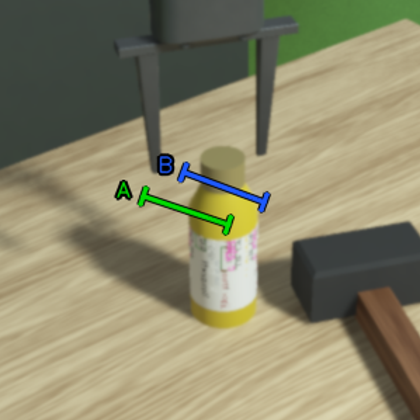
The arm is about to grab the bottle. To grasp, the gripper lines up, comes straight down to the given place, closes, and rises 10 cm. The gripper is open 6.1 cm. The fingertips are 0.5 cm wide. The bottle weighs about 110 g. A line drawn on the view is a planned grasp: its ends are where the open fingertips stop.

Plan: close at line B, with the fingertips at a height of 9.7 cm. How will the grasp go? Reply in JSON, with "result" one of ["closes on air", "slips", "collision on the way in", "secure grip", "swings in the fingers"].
{"result": "secure grip"}
